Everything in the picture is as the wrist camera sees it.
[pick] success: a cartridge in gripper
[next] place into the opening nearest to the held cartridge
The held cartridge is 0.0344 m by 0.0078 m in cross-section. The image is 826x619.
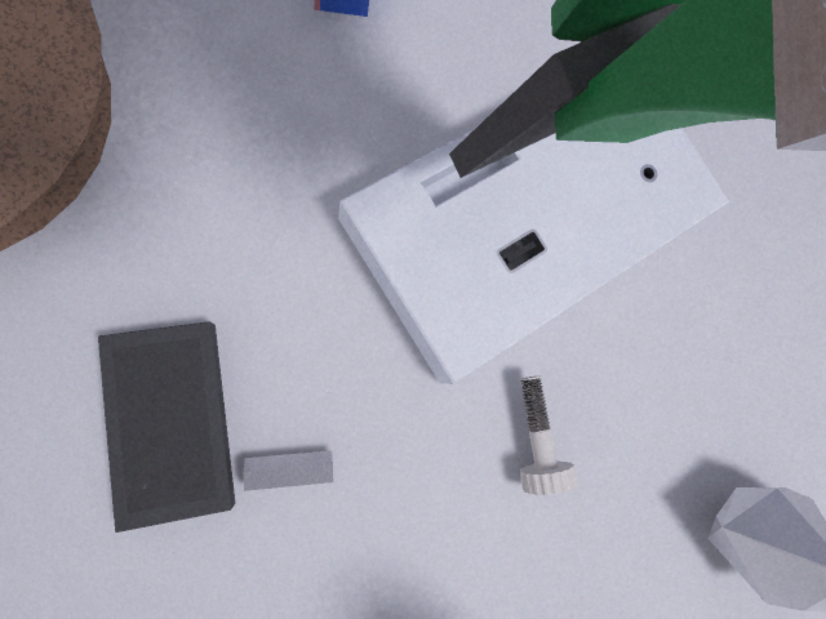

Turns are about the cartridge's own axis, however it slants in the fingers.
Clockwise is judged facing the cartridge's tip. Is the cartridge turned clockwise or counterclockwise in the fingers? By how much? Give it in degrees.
25 deg clockwise

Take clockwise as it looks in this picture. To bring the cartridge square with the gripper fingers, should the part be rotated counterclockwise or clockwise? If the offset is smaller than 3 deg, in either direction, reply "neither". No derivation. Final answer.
clockwise

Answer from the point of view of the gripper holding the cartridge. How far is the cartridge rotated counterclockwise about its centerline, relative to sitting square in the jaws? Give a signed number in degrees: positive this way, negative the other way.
25
